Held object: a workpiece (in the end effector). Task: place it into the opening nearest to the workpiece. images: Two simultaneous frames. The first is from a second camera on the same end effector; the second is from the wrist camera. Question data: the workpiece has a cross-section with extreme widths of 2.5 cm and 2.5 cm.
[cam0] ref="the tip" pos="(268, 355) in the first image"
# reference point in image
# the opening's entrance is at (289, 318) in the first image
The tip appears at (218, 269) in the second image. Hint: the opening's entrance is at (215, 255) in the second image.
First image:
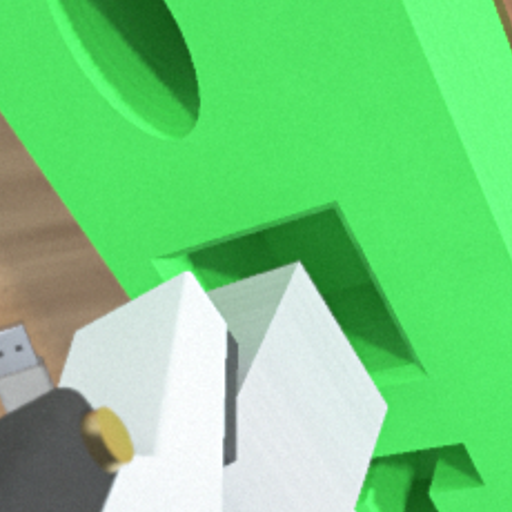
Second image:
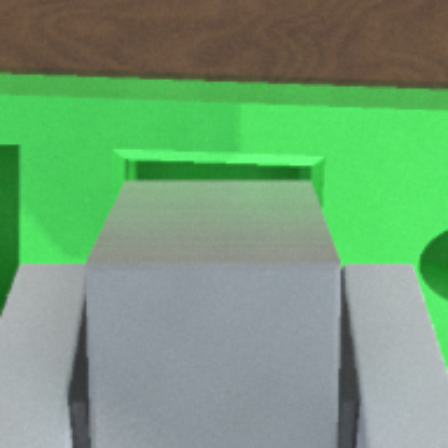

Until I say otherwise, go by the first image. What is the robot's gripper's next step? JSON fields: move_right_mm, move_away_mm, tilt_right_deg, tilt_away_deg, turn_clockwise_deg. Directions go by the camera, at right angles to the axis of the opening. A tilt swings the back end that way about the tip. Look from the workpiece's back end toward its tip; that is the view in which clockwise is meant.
{"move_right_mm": 0.6, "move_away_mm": 0.1, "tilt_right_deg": 0, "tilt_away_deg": 0, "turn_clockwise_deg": 2}
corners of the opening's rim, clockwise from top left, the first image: (165, 266), (330, 214), (413, 371), (256, 403)
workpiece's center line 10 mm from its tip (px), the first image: (246, 405)
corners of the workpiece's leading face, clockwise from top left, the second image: (130, 184), (305, 184), (303, 351), (133, 351)
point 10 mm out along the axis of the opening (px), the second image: (214, 274)
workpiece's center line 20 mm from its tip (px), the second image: (216, 313)
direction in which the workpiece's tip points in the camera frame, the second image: [0.00, -0.22, 0.98]
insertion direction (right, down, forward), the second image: [0.00, -0.22, 0.98]
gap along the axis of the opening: 8.6 mm
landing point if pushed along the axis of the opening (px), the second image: (218, 253)
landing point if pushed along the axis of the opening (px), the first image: (285, 316)
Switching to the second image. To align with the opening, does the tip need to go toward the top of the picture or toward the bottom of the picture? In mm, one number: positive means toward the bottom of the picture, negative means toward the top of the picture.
0.3
